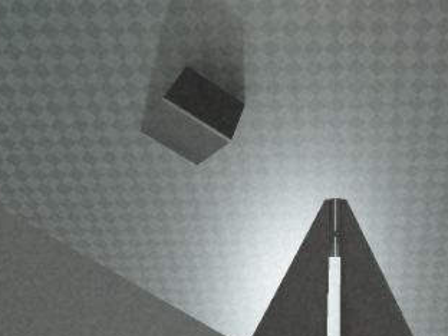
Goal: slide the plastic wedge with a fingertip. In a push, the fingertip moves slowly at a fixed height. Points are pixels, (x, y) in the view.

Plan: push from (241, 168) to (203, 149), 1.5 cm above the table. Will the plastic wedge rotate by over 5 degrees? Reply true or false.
true
